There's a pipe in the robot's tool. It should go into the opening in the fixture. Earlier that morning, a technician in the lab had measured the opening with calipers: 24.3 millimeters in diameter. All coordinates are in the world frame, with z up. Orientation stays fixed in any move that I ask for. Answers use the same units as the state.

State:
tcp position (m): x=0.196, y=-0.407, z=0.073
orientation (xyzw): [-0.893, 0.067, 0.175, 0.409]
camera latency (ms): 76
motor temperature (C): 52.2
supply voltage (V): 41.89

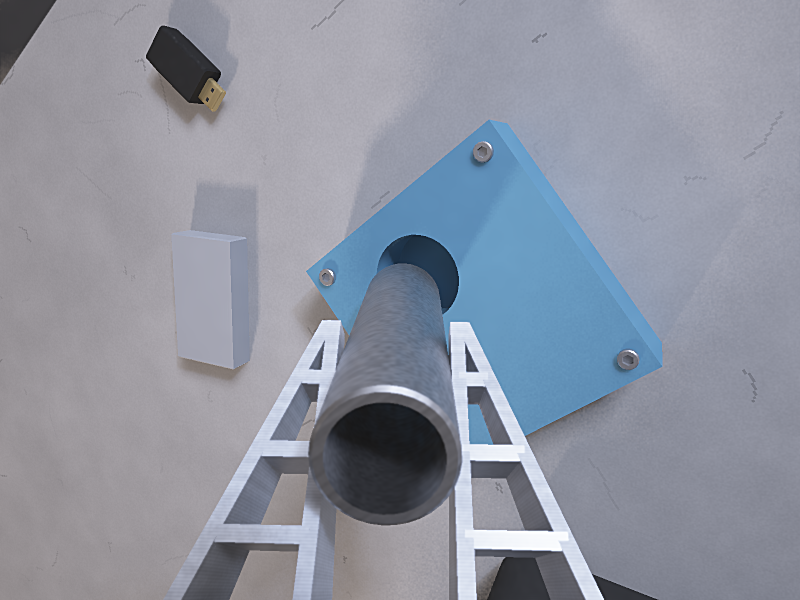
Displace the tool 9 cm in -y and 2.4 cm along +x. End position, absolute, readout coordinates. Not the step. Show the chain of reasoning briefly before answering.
Now at x=0.196, y=-0.407, z=0.073
Move by x=0.024, y=-0.090, z=0.000
x: 0.196 + 0.024 = 0.220
y: -0.407 - 0.090 = -0.497
z: 0.073 + 0.000 = 0.073
Answer: x=0.220, y=-0.497, z=0.073
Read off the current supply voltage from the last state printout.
41.89 V
